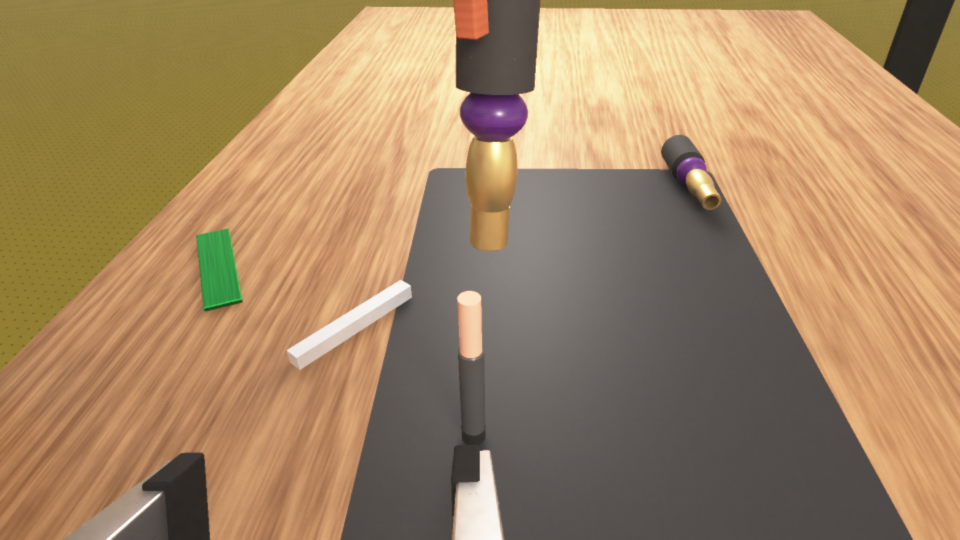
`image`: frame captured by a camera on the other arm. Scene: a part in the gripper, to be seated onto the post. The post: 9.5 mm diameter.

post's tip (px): (469, 298)
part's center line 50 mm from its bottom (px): (494, 106)
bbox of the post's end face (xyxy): [457, 291, 481, 305]
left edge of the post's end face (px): (457, 298)
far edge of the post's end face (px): (469, 291)
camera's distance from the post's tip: 25.4 cm
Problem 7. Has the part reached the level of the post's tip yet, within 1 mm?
no
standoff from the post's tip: 29.4 mm
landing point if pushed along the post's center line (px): (489, 305)
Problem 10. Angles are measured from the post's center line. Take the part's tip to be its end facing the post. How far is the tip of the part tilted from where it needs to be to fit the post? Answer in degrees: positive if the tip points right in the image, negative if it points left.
-3°
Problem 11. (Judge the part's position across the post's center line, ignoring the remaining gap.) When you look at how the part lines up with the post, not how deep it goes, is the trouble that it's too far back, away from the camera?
No
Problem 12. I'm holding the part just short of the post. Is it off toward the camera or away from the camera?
It's off toward the camera.
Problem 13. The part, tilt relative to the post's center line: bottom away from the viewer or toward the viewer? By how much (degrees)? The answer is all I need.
toward, 9°
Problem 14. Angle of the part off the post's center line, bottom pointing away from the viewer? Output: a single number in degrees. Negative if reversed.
-9
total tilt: 10°
